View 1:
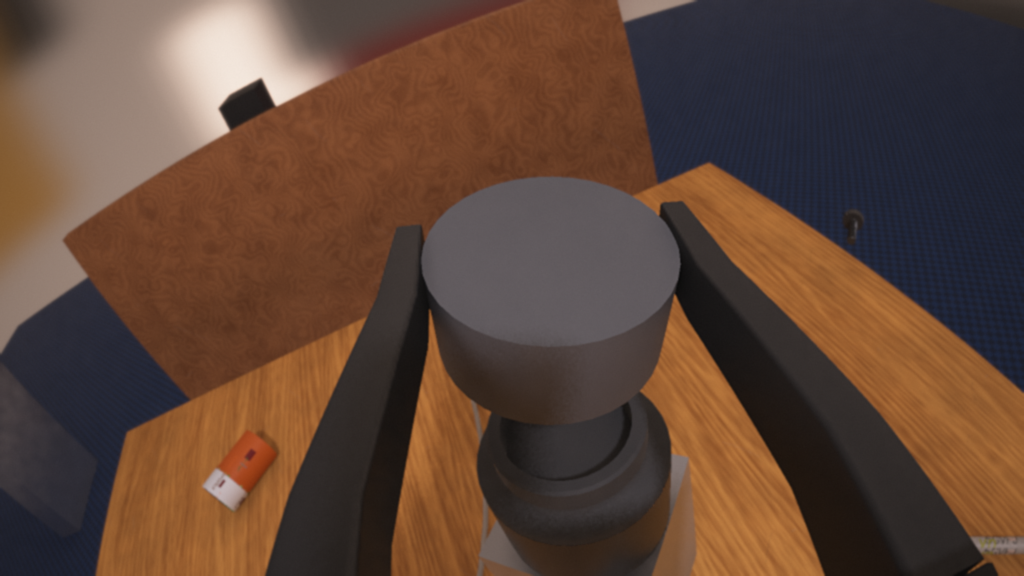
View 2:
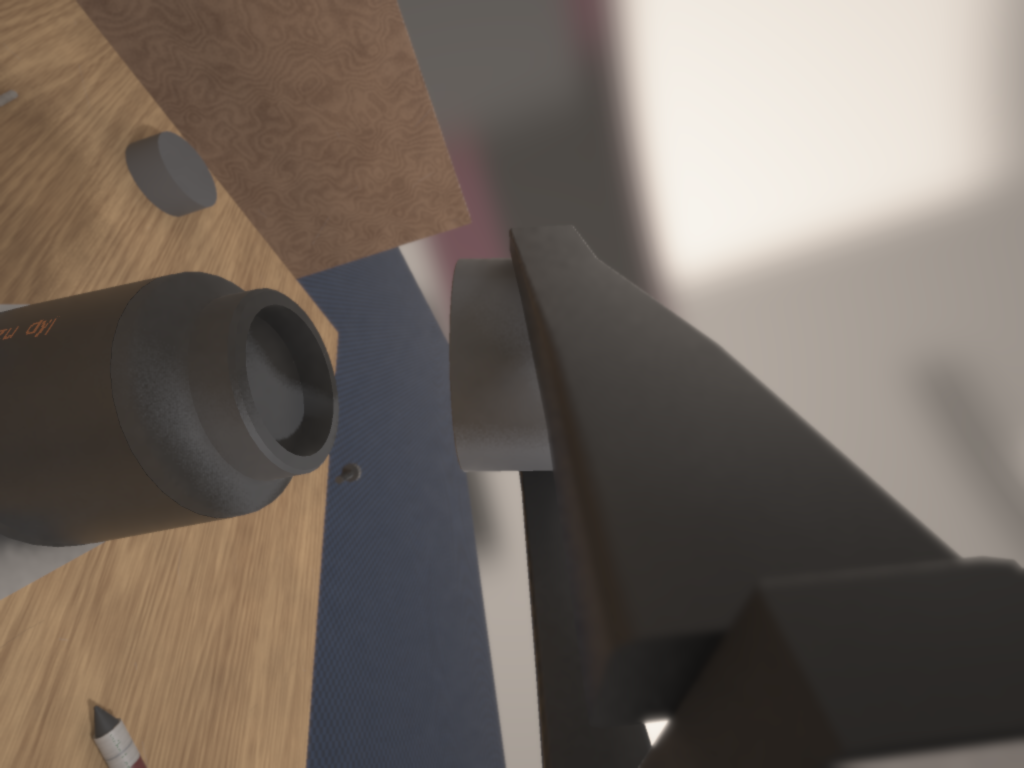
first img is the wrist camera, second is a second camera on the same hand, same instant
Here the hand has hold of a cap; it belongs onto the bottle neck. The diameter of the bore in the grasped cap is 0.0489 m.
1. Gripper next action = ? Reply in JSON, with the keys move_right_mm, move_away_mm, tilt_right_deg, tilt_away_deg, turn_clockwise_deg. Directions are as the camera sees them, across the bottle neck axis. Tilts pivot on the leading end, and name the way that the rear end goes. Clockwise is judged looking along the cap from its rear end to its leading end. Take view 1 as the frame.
{"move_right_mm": -2.1, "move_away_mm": 5.1, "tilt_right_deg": -10, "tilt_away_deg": 5, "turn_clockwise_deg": 0}
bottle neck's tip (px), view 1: (564, 422)
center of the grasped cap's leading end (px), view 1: (550, 329)
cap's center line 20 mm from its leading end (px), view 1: (550, 264)
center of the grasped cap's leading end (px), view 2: (463, 366)
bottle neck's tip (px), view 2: (296, 380)
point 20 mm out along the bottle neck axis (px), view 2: (371, 365)
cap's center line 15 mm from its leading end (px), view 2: (524, 365)
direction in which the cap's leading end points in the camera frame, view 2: [-1.00, 0.02, 0.00]
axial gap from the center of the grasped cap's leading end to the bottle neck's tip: 44 mm
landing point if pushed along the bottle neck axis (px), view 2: (295, 399)
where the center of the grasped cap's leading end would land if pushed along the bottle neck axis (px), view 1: (575, 434)
